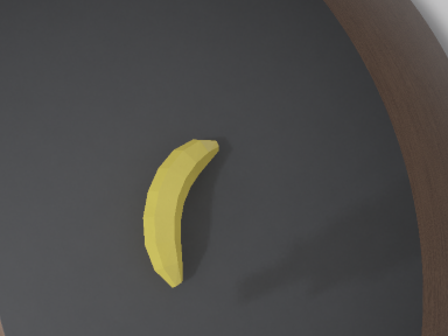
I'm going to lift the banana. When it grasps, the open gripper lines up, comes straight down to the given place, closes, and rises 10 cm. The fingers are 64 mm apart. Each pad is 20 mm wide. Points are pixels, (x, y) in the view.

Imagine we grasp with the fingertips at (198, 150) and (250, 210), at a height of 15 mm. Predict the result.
A finger hits the banana on the way in.
